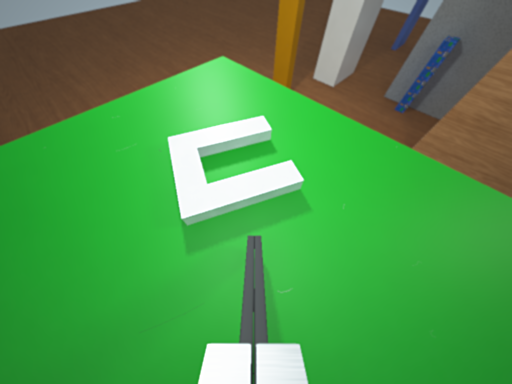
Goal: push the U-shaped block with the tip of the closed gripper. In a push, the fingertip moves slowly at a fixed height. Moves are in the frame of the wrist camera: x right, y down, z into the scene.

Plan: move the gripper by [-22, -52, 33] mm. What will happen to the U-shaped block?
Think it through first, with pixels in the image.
The push goes from [254, 244] to [232, 183].
In the image, it goes mostly up.
The center of mass is at [223, 164].
The push's line passes through the center of mass.
Pushing up, through the center of mass, slides it with almost no turn.
Answer: It slides along with almost no turn.
